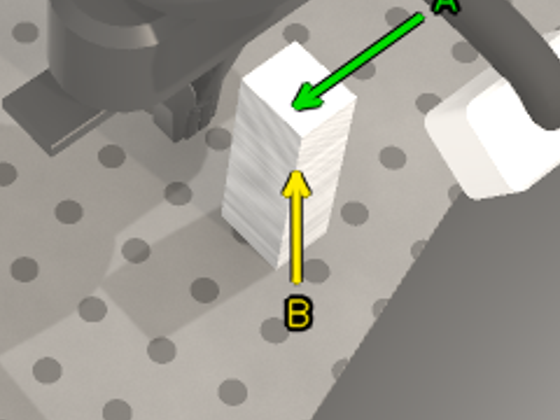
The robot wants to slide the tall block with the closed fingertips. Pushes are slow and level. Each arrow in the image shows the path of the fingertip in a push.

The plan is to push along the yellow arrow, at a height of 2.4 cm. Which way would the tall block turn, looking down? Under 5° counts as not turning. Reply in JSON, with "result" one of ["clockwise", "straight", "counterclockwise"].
{"result": "counterclockwise"}
